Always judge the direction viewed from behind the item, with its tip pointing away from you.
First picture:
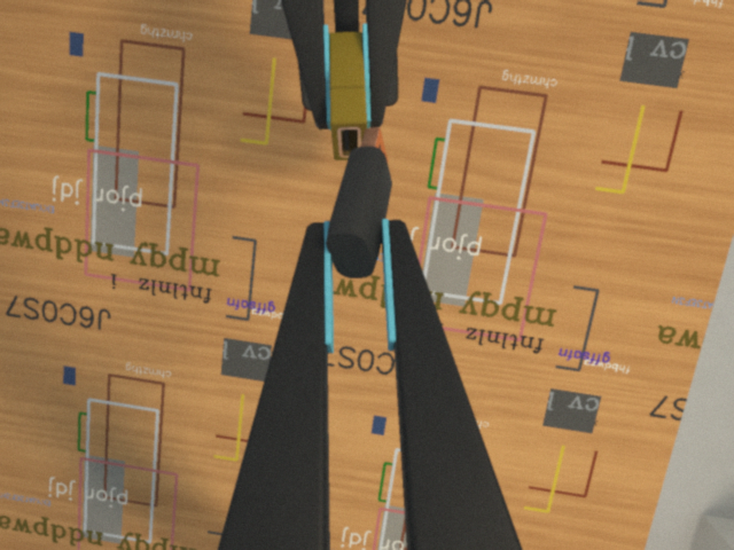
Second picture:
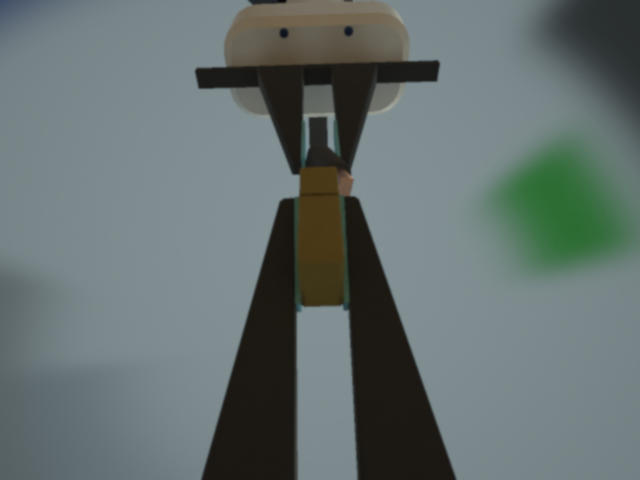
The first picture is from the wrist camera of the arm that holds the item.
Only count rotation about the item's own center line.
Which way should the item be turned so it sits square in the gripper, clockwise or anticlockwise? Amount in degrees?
Clockwise, 13 degrees
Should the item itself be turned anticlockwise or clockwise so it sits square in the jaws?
Clockwise
